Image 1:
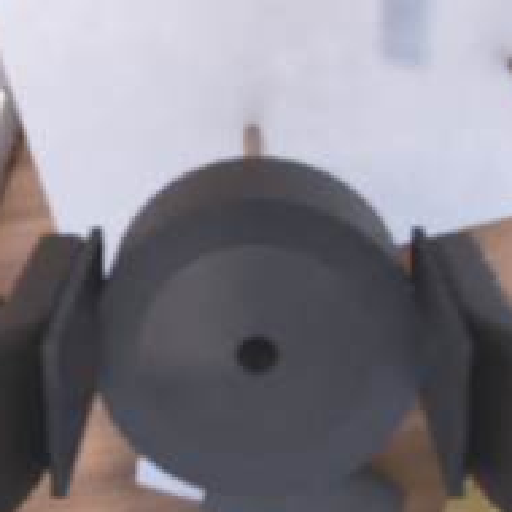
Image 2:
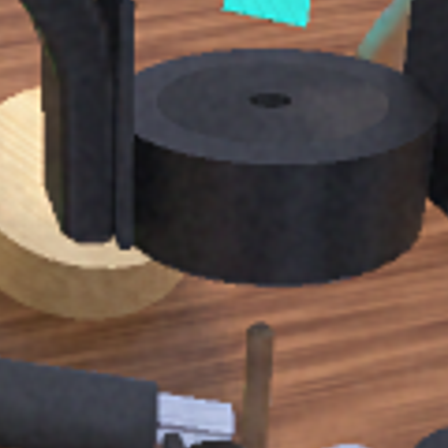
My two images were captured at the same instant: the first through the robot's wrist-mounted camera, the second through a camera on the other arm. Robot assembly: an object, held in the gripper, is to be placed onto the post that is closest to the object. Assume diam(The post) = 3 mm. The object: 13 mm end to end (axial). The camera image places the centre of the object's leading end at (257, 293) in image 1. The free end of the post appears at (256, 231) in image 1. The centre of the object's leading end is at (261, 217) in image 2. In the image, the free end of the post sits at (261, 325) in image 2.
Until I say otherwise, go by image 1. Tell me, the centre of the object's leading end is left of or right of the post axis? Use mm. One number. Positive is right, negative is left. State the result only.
-0.2

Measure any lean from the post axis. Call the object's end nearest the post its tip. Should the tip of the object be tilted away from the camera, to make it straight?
Yes

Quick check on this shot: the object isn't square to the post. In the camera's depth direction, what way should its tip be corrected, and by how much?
Away from the camera, 1.6°

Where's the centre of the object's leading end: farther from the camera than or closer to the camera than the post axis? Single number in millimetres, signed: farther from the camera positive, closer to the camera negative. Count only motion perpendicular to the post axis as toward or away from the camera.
2.5

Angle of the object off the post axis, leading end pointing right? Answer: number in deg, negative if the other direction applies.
1.0
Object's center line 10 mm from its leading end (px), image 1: (257, 337)
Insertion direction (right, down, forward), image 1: [-0.02, -0.24, 0.97]
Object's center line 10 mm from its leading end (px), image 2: (267, 131)
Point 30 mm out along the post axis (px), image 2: (277, 71)
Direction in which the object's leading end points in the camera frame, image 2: [0.08, 0.87, 0.49]
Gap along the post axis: 12.4 mm
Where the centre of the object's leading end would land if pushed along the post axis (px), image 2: (255, 314)
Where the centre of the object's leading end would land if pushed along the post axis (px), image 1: (255, 250)
